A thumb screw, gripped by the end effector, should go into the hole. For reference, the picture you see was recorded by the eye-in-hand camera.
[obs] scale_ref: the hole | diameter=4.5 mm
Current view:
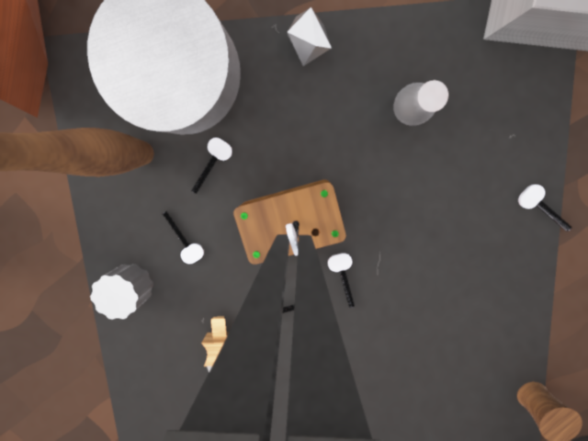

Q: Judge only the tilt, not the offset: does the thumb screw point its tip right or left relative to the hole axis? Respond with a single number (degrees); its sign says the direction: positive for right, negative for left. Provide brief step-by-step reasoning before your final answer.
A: Tip at [295, 223]
30 mm back along its center line: [293, 238]
If it were straight, that would be at [293, 237]
The difference has a component of 0.2 px right
At about 2.2 px/mm, that's 0.2 / 2.2 = 0.1 mm
Its rear end leans asin(0.1 / 30) = 0° that way
Answer: 0
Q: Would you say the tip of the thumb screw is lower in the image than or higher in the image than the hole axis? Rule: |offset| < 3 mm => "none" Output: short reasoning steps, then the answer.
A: Tip at [295, 223], hole at [315, 232]
Gap along the axis ≈ 1.7 mm
Pushed straight in, it lands at [295, 223]
Its miss has a component of 9.3 px up in the image
Scale that way ≈ 1.78 px/mm
Offset = 9.3 / 1.78 = 5.2 mm
Answer: higher
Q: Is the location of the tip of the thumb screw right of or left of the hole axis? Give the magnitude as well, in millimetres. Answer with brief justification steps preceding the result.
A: Tip at [295, 223], hole at [315, 232]
Gap along the axis ≈ 1.7 mm
Pushed straight in, it lands at [295, 223]
Its miss has a component of 19.5 px left
Scale that way ≈ 1.82 px/mm
Offset = 19.5 / 1.82 = 10.7 mm
Answer: 10.7 mm left
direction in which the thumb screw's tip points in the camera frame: [0.04, -0.22, 0.97]
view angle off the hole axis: 13°
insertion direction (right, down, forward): [0.04, -0.20, 0.98]
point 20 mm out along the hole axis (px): [316, 242]
